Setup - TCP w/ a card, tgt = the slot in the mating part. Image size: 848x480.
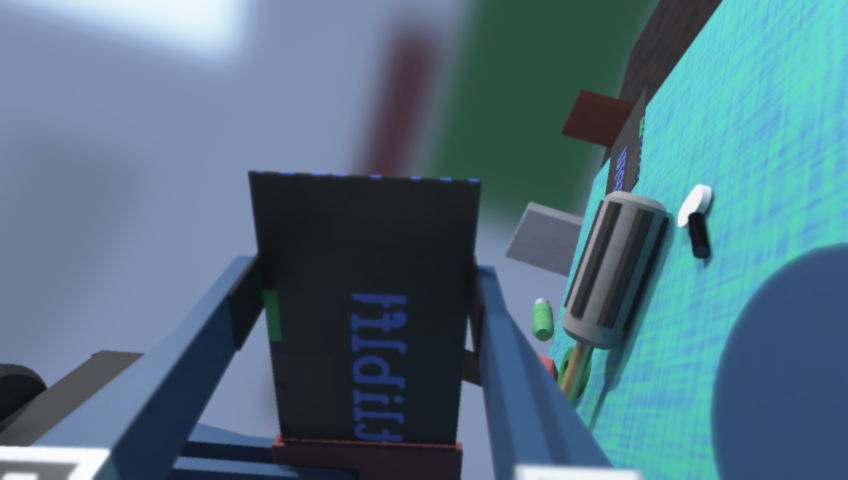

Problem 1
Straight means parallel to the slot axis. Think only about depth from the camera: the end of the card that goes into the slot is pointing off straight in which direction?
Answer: Away from the camera
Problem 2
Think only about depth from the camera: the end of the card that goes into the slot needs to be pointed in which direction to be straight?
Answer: Toward the camera
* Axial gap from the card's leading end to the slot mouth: 0.0007 m
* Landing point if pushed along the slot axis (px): (368, 443)
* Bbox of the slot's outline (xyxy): [283, 438, 453, 449]
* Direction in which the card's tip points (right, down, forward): [-0.04, 0.90, 0.43]
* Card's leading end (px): (368, 441)
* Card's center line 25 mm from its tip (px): (367, 379)
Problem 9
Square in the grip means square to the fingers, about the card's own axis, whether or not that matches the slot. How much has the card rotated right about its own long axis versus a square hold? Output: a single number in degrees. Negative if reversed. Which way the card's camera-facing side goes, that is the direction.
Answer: 0
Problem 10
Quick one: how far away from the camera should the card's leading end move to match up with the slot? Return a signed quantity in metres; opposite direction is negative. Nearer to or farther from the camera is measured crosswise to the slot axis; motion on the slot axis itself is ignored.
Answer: -0.0001
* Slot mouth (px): (368, 443)
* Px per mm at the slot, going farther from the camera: 2.1
